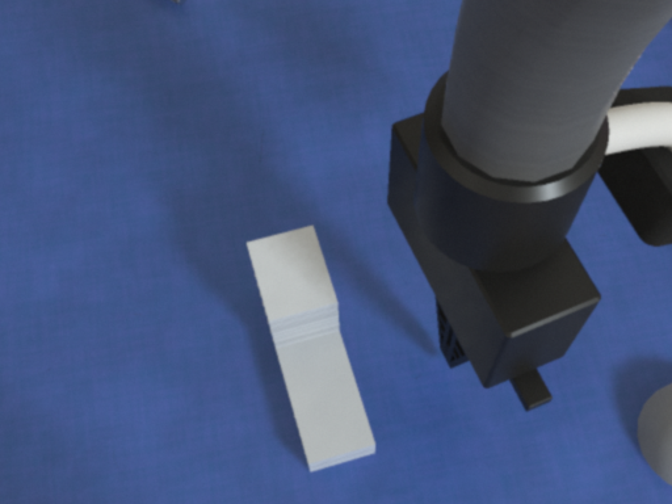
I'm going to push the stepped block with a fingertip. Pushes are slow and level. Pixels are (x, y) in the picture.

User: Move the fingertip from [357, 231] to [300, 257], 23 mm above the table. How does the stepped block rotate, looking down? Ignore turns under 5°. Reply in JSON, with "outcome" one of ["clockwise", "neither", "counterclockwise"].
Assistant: {"outcome": "counterclockwise"}
